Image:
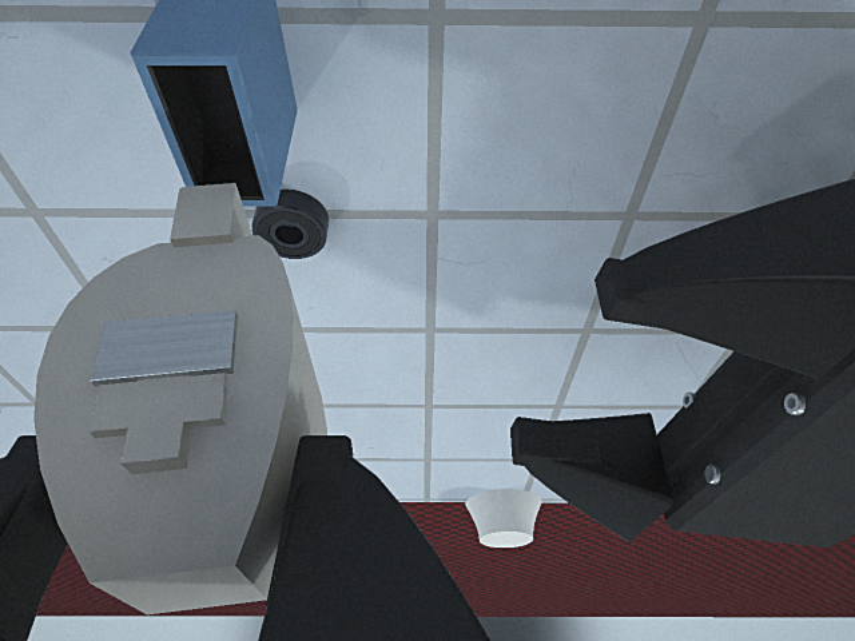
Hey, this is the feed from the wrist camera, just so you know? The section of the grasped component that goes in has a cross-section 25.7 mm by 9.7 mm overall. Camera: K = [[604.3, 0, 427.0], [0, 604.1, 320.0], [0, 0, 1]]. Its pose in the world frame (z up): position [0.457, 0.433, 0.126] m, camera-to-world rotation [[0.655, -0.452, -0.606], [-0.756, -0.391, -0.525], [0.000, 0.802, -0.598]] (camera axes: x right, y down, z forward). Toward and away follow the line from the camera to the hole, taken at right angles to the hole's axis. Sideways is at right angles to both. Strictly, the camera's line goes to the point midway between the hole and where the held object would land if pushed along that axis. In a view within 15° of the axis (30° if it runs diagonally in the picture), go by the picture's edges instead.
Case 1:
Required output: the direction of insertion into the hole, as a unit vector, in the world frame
[0.00, 0.00, -1.00]
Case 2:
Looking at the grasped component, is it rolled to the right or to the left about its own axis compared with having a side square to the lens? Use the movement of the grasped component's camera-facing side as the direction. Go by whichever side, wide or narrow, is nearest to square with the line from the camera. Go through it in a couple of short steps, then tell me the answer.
Across its tip, its midline runs from [203, 235] to [251, 231]
Square to the camera, that would run from [202, 230] to [252, 237]
So it's rolled about 19° to the left
Answer: Left
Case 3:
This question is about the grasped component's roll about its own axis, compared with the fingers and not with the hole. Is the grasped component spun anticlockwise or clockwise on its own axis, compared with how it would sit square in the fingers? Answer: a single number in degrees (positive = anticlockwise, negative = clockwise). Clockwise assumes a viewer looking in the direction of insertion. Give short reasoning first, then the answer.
Across its tip, its midline runs from [203, 235] to [251, 231]
Square in the fingers, that would run from [203, 235] to [251, 231]
So it's rolled about 0°
Answer: 0
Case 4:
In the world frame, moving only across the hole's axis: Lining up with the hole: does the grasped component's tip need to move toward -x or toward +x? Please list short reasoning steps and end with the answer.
Move to the right ≈ -7.5 mm, along [0.24, -0.97, 0.00]
Move away from the viewer ≈ -13.0 mm, along [-0.97, -0.24, 0.00]
x: -7.5 × 0.24 + -13.0 × -0.97 = 10.8 mm
Answer: +x
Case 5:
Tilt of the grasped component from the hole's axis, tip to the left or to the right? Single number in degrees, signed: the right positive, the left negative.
-6
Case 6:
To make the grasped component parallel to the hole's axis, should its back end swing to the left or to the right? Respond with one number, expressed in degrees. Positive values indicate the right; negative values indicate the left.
-6
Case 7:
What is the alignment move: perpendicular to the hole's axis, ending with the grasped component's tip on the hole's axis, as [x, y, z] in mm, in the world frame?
[10.8, 10.3, 0.0]
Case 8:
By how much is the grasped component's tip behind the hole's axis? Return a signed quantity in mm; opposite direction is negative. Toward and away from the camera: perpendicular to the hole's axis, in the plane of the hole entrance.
13.0
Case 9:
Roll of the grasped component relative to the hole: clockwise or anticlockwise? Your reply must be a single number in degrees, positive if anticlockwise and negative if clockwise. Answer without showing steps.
0
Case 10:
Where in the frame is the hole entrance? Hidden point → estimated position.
[211, 139]
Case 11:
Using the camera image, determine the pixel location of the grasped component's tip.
[227, 233]
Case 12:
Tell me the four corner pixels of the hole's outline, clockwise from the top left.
[150, 68], [223, 68], [261, 198], [201, 198]
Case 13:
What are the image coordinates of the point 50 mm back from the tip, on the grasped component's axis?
[199, 479]
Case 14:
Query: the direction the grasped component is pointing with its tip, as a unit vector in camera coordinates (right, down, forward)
[-0.12, -0.80, 0.59]
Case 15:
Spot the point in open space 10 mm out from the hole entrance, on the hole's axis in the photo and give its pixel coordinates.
[199, 176]
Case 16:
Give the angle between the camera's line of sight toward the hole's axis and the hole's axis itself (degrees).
41°
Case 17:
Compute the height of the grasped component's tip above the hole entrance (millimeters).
9.1 mm
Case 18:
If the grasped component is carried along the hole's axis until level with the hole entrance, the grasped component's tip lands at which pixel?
[236, 201]
